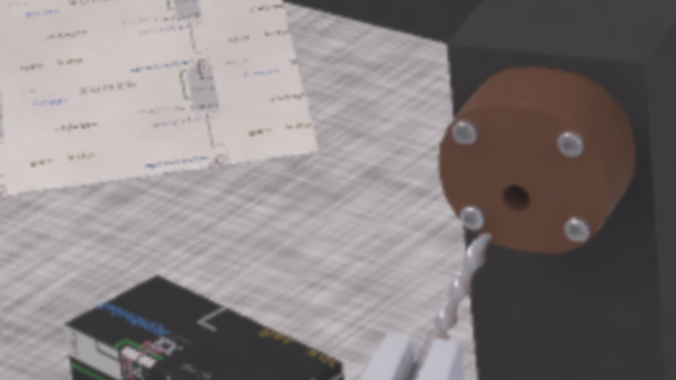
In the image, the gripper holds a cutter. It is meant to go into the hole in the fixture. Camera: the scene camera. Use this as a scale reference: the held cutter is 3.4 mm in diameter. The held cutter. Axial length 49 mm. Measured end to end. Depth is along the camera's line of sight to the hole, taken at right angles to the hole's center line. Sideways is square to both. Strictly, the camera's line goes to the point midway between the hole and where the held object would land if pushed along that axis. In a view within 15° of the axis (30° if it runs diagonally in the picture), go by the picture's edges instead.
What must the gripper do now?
Swing the cutter's tail end 7.2° to the left, pivoting on its leading end. Move the cutter 4.1 mm further from the camera. Then guide it straight in.
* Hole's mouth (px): (516, 198)
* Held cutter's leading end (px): (483, 239)
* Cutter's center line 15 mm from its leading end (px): (459, 292)
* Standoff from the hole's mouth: 19.7 mm
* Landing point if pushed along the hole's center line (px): (526, 181)
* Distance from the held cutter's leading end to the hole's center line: 4.1 mm
